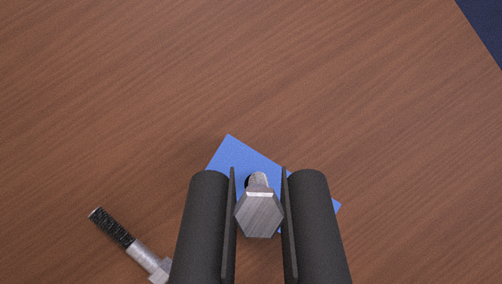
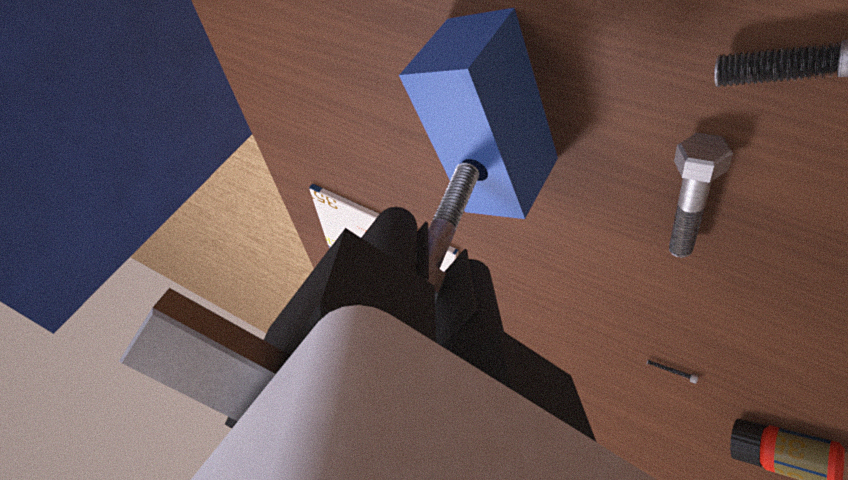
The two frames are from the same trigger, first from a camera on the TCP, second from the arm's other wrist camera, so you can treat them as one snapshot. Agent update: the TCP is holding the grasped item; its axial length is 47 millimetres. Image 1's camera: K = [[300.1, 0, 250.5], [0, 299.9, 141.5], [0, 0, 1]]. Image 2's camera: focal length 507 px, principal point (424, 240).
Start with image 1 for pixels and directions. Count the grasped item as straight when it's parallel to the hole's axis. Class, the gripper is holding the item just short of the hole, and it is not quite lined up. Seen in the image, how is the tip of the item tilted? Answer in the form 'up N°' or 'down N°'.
up 6°

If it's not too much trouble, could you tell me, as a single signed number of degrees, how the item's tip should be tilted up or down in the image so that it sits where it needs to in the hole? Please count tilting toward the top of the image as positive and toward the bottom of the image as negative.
-6°

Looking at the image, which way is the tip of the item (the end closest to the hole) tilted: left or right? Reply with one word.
right

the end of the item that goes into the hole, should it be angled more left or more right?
left

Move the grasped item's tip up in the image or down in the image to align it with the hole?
down
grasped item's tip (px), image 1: (258, 180)
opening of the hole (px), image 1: (255, 184)
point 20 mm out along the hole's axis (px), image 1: (261, 191)
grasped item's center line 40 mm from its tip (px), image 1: (258, 208)
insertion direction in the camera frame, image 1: [-0.09, 0.03, 1.00]
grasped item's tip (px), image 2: (467, 171)
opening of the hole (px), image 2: (474, 170)
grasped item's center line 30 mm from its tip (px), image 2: (436, 243)
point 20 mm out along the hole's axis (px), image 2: (445, 214)
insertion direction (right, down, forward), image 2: [0.48, -0.74, 0.46]
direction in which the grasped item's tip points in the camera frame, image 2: [0.35, -0.78, 0.52]
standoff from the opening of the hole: 1 mm
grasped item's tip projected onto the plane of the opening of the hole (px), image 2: (468, 169)
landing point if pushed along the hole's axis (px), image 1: (258, 180)

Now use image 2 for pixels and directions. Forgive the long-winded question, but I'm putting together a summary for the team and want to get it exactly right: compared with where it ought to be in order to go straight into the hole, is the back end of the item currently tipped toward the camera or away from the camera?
Toward
